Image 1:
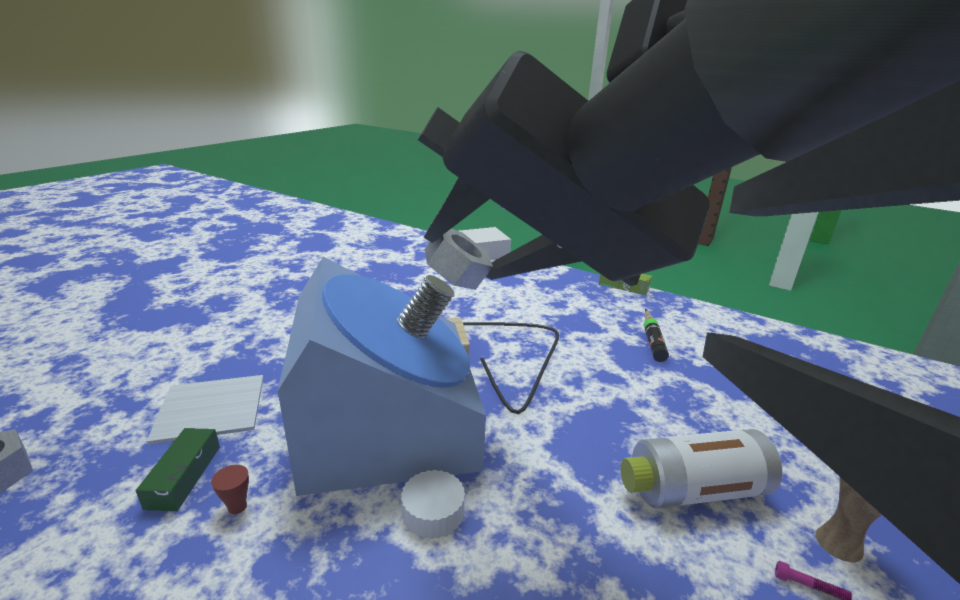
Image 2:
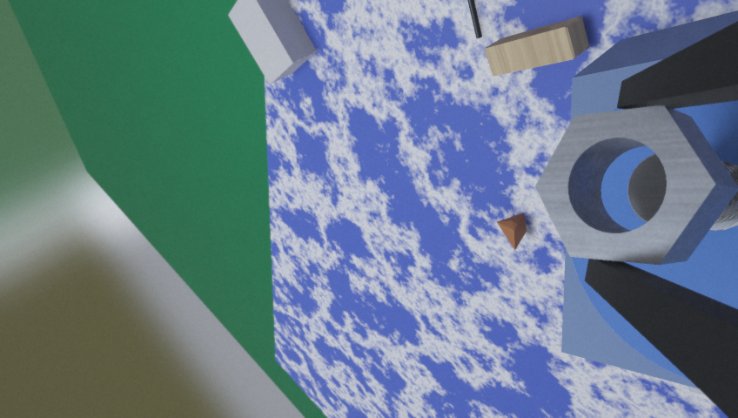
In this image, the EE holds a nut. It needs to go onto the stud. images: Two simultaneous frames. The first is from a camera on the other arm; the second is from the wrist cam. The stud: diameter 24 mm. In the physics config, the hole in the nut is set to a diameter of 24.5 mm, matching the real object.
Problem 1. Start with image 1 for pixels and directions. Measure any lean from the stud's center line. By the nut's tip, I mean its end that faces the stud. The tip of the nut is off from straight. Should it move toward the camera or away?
toward
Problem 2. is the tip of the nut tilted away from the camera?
yes
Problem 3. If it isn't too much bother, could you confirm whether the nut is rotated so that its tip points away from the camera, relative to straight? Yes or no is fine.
Yes
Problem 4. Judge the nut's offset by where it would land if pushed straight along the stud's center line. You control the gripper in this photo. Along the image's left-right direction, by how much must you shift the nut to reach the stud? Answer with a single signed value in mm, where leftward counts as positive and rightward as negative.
-1 mm
